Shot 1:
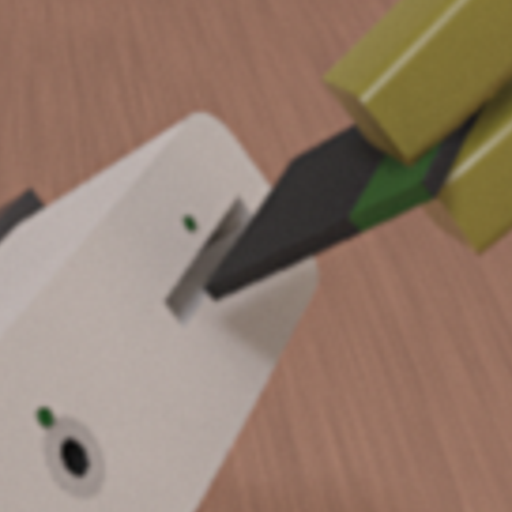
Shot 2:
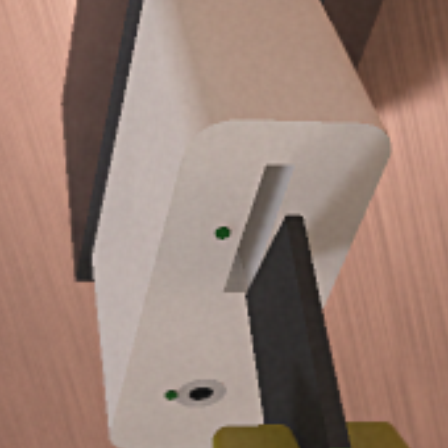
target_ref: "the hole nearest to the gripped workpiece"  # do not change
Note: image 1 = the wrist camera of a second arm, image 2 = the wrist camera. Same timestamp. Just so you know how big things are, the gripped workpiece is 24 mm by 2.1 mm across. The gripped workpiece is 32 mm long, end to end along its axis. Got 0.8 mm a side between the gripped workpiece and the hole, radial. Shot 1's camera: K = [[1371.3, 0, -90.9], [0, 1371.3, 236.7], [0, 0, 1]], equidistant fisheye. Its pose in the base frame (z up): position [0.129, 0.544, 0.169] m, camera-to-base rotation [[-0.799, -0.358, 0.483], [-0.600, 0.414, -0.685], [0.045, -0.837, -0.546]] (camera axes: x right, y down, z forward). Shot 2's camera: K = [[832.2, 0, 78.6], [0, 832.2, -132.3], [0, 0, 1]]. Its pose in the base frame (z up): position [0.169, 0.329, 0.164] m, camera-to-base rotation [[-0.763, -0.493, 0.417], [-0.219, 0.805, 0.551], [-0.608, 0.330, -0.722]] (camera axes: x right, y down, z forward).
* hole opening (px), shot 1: [213, 257]
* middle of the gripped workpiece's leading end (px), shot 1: [254, 227]
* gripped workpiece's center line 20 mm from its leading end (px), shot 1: [382, 161]
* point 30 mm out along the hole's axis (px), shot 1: [433, 134]
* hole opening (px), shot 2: [257, 232]
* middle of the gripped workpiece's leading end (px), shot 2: [271, 257]
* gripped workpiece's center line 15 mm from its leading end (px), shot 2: [295, 396]
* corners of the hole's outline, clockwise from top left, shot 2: [265, 164], [295, 165], [249, 292], [223, 292]
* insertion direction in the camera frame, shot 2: [-0.08, -0.50, 0.86]
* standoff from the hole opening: 0.52 cm
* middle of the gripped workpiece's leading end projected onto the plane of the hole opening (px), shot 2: [260, 220]
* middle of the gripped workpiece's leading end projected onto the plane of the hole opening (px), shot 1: [219, 247]
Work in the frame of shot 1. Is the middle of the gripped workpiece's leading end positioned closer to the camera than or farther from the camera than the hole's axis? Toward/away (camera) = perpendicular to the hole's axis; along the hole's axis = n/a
farther
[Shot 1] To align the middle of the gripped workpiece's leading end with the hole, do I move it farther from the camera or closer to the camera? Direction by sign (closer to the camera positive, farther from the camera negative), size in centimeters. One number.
0.23
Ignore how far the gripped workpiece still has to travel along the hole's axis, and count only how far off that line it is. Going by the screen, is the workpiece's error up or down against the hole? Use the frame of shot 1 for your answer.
The error is up on the screen.
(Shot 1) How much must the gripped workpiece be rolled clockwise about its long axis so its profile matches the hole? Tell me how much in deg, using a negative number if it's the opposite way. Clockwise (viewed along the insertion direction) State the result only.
4
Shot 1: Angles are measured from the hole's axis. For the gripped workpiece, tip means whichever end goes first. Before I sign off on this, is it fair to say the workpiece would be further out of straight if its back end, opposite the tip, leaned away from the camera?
No
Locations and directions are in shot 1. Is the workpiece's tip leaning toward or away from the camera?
It's leaning away from the camera.
